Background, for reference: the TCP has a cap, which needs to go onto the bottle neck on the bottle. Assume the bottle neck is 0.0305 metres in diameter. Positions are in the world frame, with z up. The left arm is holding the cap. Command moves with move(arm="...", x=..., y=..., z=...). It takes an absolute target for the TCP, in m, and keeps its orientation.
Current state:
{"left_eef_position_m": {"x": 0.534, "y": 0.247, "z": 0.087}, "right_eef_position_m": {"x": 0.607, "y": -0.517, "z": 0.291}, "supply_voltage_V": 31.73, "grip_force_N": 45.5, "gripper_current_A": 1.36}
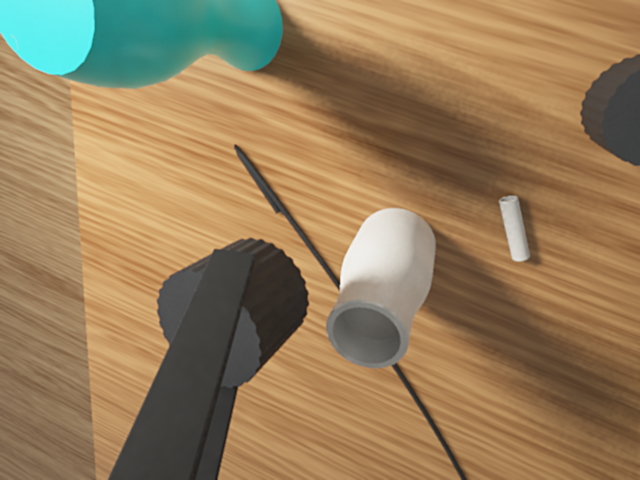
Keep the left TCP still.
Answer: move(arm="left", x=0.534, y=0.247, z=0.087)

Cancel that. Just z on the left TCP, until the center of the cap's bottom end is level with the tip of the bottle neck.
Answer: move(arm="left", x=0.534, y=0.247, z=0.075)
